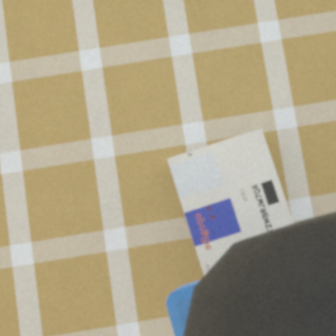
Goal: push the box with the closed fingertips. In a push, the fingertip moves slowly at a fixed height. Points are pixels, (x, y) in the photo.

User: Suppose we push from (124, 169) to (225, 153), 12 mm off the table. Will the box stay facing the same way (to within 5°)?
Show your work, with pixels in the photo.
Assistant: In the photo, it goes mostly right.
The center of mass is at (234, 208).
The push's line passes above the center of mass.
Pushing right, above the center of mass, turns it clockwise.
Answer: No.
